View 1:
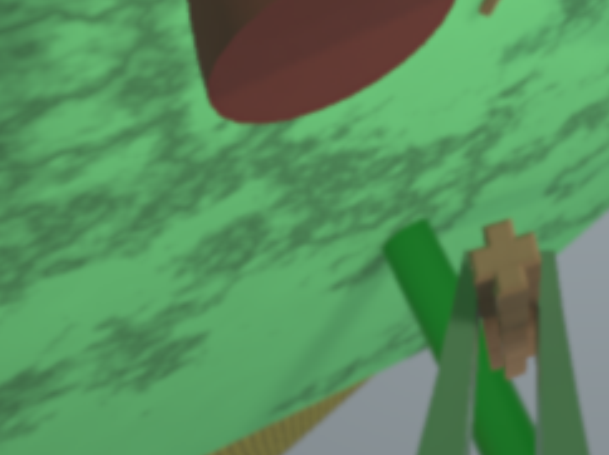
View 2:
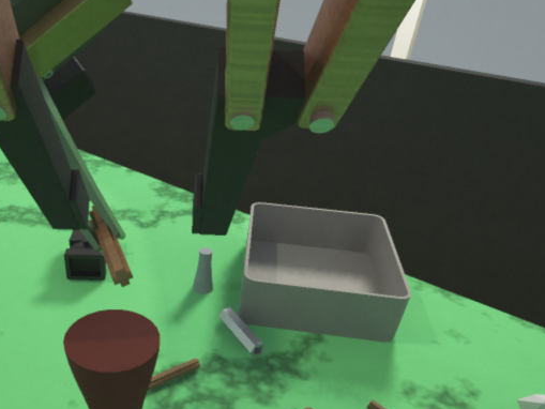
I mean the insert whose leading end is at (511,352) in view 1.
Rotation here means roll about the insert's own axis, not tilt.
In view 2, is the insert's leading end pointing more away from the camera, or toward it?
Toward
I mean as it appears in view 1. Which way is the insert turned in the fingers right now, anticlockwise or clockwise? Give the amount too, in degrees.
Anticlockwise, 16°
